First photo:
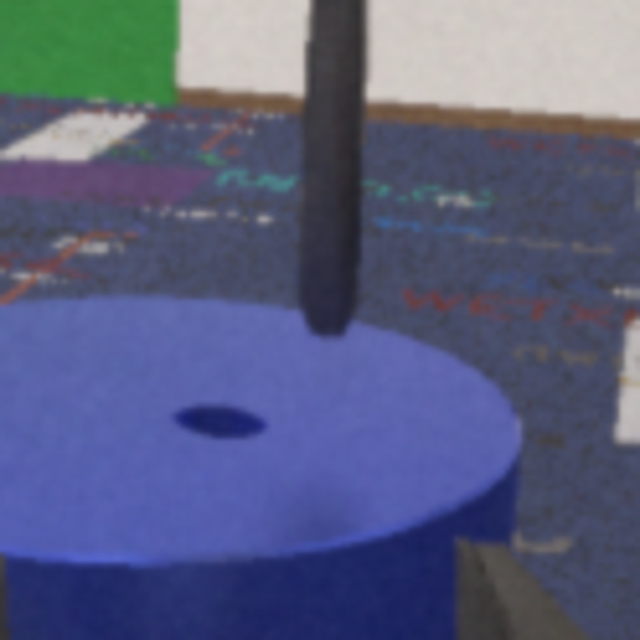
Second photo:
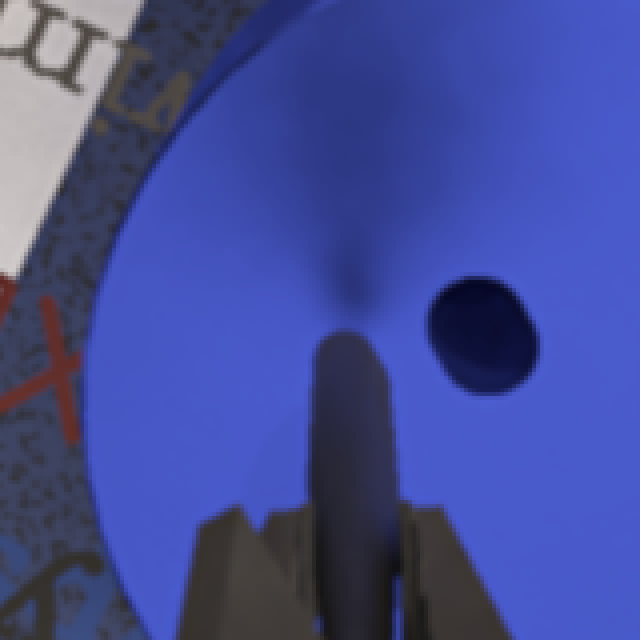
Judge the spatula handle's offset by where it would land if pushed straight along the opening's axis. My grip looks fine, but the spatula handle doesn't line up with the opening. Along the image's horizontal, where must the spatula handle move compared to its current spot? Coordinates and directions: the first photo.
To the left of it.

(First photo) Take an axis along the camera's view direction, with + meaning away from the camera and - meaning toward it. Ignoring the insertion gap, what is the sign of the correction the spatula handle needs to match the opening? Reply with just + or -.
-

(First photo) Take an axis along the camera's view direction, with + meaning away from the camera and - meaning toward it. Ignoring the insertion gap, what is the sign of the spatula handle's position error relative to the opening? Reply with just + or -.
+
